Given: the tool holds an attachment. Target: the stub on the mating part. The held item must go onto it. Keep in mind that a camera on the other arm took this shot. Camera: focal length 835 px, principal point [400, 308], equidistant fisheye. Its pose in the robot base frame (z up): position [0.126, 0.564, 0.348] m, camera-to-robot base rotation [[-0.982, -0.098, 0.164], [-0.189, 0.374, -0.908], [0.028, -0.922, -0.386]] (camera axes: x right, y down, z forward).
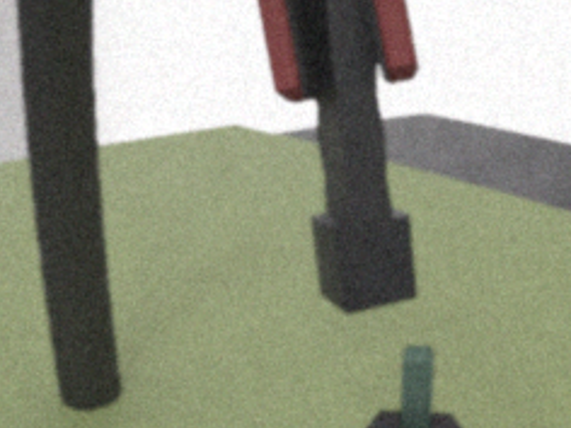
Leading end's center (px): [368, 296]
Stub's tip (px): [418, 349]
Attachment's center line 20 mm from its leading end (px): [355, 183]
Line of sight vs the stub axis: 68°
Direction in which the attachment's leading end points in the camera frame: [0.10, 0.94, 0.33]
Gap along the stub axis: 6.5 mm

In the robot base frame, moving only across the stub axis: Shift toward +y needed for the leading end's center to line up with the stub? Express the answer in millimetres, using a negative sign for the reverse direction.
5.3

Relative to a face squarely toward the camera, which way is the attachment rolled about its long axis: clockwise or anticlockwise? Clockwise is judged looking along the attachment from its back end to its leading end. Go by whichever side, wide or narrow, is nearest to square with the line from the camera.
Anticlockwise

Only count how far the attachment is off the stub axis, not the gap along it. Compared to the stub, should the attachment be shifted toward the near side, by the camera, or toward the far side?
Toward the near side, 7.1 mm.

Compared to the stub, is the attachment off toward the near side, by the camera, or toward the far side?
Toward the far side, 7.1 mm.

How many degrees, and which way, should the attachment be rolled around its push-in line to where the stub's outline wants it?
26° clockwise.

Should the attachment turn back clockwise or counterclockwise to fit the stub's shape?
clockwise

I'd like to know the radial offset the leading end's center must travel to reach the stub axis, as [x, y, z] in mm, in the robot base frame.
[-10.2, 5.3, 0.3]

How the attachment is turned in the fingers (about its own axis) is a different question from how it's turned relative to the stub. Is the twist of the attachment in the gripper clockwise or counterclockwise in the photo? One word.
counterclockwise

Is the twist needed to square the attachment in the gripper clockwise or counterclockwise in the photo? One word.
clockwise

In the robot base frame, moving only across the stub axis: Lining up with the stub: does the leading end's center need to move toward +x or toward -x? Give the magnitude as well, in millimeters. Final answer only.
10.2 mm -x

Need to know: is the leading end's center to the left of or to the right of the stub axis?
Left

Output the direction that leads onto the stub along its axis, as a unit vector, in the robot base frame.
[0.00, 0.05, -1.00]

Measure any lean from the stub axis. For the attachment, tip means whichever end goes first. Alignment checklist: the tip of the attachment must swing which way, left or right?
left

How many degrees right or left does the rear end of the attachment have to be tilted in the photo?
8° right.

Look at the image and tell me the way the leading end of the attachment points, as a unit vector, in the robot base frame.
[-0.13, 0.04, -0.99]
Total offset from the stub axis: 11.5 mm
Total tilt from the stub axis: 8°
